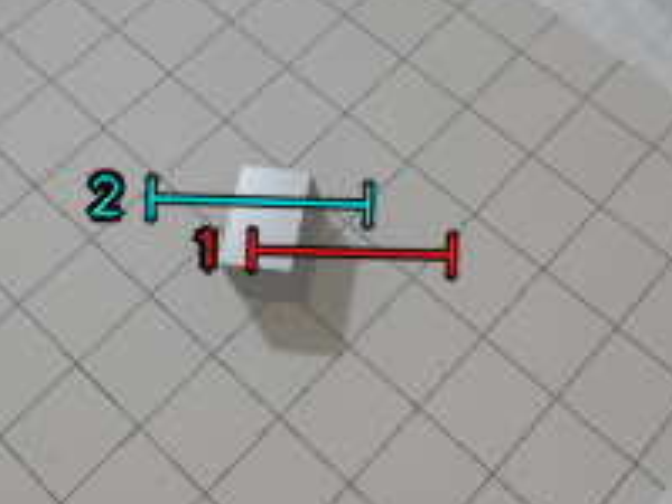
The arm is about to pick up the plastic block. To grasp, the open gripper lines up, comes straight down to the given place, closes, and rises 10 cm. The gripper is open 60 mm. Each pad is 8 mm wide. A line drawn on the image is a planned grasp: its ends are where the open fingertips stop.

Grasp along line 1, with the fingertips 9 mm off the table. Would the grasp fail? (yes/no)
yes
